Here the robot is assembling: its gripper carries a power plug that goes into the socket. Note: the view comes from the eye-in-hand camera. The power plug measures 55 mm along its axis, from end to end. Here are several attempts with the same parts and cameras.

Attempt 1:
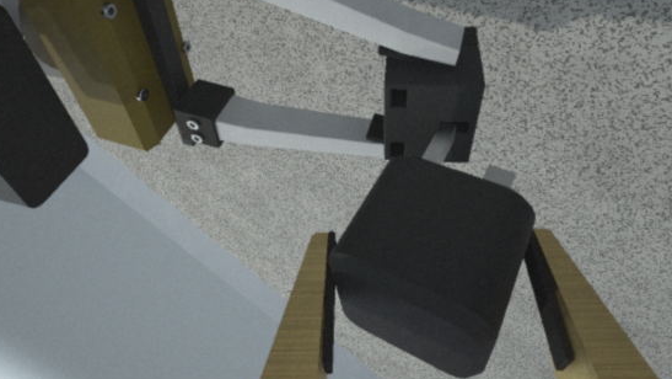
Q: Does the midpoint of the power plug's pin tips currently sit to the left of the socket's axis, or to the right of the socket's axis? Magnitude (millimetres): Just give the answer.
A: Right, 13 mm
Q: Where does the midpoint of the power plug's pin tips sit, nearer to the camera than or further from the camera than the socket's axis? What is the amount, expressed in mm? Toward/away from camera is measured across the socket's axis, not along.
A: Further, 10 mm
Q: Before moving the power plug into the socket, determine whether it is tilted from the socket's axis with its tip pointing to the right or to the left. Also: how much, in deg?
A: Right, 23°
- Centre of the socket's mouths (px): (429, 127)

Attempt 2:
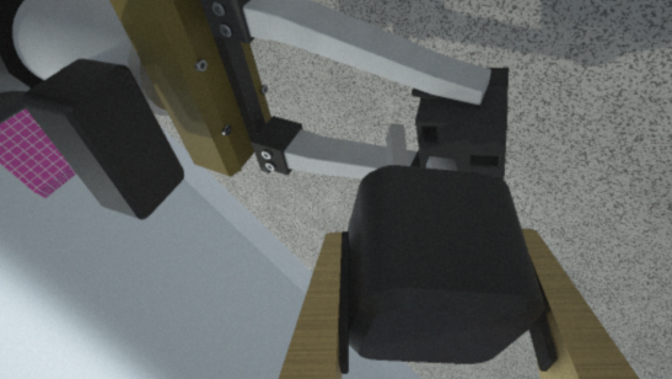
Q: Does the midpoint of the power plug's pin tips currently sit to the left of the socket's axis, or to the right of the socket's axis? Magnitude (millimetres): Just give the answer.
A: Left, 14 mm
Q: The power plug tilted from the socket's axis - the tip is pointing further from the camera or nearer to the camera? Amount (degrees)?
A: Nearer, 2°
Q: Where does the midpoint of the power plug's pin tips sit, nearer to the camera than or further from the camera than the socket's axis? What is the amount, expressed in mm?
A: Nearer, 7 mm
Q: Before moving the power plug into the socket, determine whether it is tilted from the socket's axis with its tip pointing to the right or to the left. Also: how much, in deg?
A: Left, 15°
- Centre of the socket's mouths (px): (461, 160)

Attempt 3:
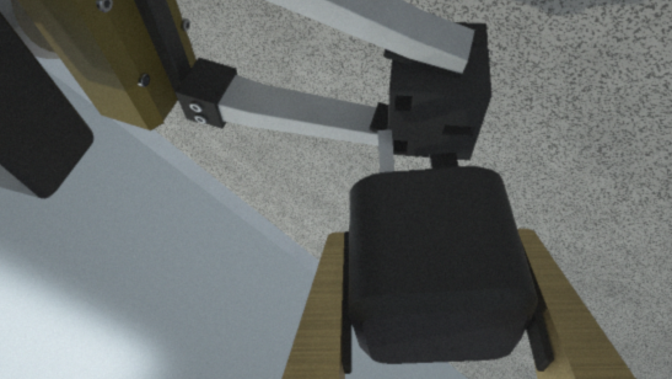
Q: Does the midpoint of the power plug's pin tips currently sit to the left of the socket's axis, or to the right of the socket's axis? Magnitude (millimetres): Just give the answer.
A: Left, 4 mm
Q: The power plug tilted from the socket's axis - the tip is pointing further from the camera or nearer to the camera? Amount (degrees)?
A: Further, 9°
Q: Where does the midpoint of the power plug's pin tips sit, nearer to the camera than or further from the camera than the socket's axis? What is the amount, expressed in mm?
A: Further, 7 mm
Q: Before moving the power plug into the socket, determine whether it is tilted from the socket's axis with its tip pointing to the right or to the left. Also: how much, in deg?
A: Left, 8°
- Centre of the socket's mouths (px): (433, 129)

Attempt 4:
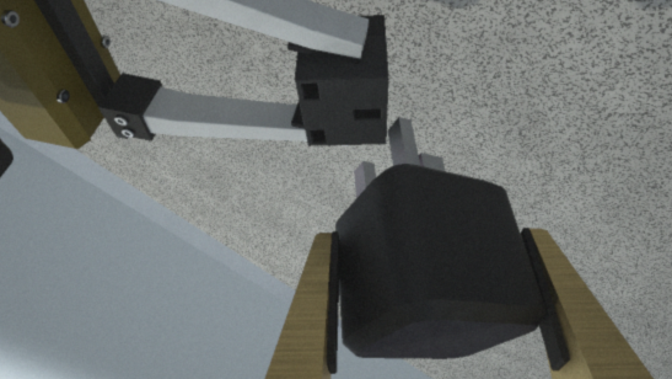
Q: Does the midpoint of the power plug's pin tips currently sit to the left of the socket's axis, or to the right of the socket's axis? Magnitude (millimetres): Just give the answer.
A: Right, 19 mm
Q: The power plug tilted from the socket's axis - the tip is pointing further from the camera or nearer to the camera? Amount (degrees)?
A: 0°
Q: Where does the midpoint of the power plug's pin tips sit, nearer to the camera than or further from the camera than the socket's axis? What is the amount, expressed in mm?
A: Further, 3 mm
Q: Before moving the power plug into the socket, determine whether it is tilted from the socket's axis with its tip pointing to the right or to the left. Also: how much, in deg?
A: Left, 4°
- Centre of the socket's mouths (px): (344, 115)

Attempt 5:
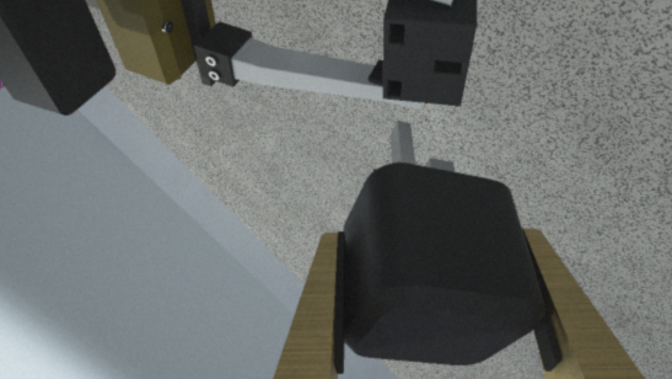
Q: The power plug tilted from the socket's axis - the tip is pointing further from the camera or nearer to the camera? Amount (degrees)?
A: Further, 1°
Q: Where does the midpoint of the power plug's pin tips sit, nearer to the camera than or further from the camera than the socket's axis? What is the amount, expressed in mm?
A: Further, 15 mm
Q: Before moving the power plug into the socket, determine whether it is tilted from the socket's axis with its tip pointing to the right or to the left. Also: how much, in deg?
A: Left, 11°
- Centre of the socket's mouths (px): (424, 65)

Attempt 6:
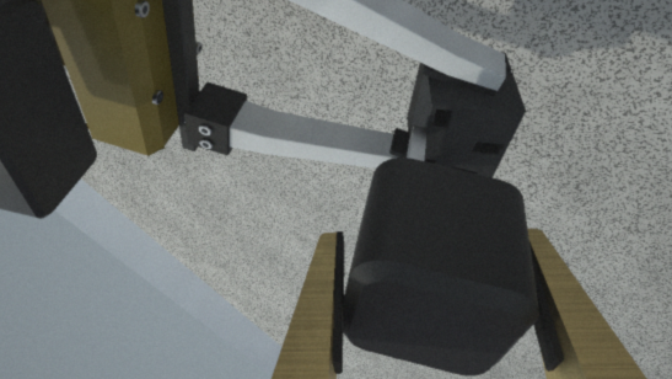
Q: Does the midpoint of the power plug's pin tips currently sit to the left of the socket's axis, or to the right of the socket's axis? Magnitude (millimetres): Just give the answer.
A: Left, 9 mm
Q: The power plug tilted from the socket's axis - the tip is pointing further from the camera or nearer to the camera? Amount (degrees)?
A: Further, 9°
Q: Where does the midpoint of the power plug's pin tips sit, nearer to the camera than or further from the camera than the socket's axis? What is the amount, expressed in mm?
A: Further, 2 mm
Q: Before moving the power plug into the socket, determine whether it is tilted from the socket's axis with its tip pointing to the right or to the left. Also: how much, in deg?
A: Right, 7°
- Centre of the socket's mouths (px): (464, 147)

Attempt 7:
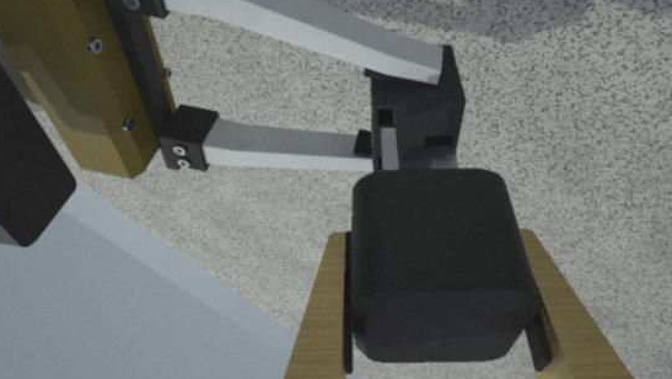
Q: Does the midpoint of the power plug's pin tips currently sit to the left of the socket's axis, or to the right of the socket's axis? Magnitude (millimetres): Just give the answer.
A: 0 mm
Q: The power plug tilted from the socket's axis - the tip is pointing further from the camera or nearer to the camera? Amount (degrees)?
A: 0°
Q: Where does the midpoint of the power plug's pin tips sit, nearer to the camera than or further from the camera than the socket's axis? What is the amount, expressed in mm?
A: 0 mm
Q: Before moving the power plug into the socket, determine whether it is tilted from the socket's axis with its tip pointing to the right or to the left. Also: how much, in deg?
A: 0°
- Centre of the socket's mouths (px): (415, 141)

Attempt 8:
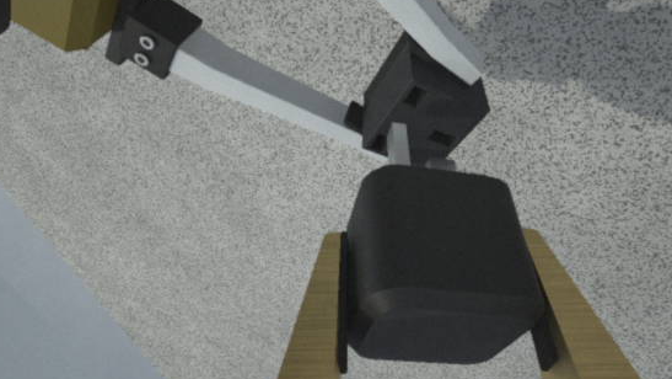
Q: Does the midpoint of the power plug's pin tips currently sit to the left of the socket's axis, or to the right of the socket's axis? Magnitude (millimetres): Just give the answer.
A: Left, 3 mm
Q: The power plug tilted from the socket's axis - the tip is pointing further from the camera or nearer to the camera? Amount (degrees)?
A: Nearer, 1°
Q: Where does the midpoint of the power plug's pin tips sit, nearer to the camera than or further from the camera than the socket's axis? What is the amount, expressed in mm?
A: Further, 2 mm
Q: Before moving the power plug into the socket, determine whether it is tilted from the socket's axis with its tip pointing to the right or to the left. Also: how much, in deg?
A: Left, 2°
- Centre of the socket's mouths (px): (423, 131)
